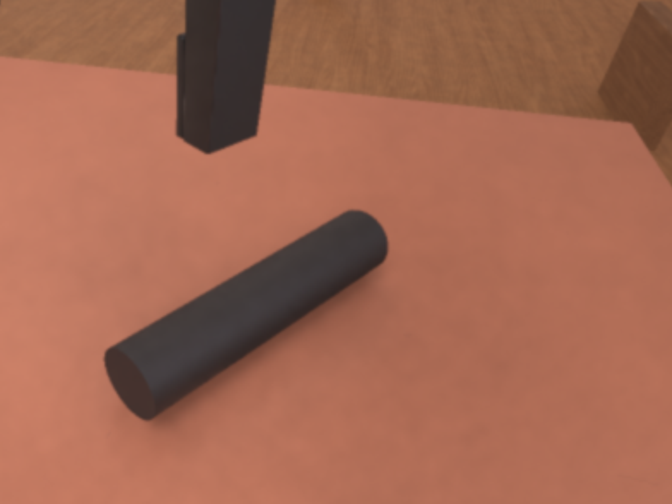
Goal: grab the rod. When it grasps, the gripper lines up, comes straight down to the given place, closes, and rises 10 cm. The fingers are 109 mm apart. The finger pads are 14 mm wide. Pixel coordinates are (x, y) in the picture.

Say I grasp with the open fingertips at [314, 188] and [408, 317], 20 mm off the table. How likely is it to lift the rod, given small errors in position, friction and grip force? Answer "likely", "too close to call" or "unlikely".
too close to call
